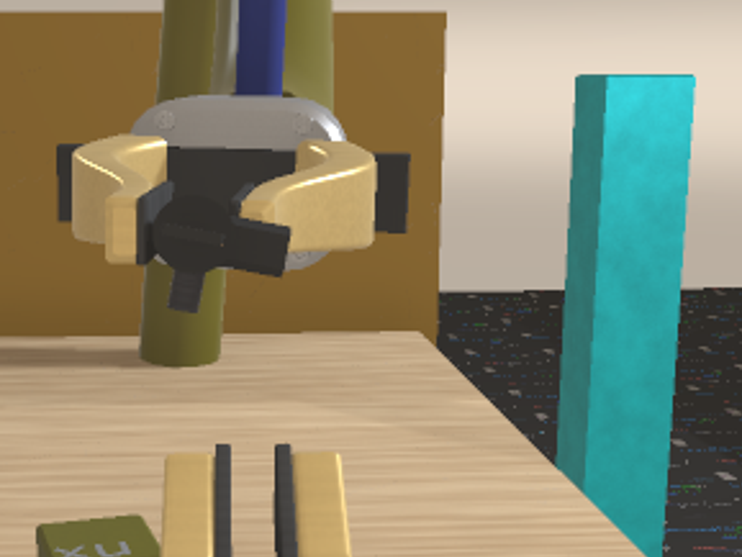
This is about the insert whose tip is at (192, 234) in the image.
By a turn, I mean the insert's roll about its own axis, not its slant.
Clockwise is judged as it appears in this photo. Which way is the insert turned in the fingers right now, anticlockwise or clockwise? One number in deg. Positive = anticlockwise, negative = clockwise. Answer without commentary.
-9
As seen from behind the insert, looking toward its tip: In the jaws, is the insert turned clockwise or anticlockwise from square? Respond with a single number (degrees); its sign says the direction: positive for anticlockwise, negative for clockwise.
9
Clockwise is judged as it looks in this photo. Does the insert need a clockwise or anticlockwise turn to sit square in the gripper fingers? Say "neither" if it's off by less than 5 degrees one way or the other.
Anticlockwise
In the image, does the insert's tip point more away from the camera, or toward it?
Toward
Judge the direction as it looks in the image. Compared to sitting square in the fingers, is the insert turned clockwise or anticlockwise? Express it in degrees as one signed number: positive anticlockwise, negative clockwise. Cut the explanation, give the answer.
-9
